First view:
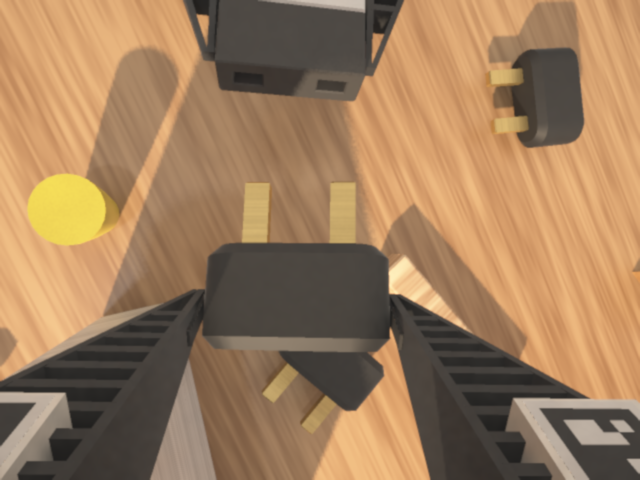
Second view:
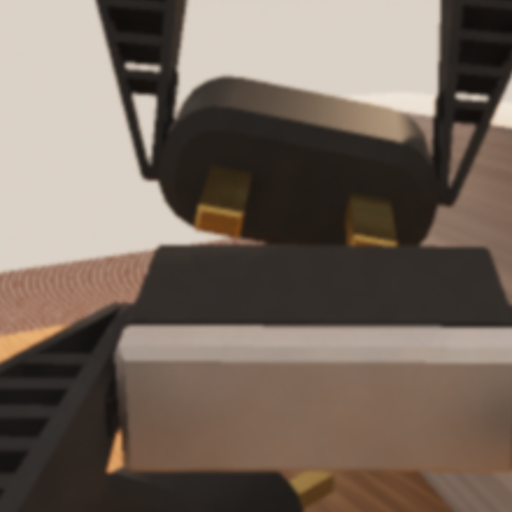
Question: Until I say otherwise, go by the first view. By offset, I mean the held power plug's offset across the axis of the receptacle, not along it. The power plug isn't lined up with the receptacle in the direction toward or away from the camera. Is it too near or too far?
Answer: Too far
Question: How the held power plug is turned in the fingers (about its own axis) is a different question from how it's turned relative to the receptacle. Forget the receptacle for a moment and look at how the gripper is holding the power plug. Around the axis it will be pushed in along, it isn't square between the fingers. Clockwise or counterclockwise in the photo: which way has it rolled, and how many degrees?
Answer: counterclockwise, 7 degrees
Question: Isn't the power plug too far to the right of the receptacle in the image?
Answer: Yes
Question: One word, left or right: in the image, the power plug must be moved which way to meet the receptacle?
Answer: left
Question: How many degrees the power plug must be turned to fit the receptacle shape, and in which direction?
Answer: 11° clockwise
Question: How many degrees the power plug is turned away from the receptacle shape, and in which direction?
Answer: 11° counterclockwise
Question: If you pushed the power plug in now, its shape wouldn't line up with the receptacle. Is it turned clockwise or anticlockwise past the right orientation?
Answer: It's turned anticlockwise past it.
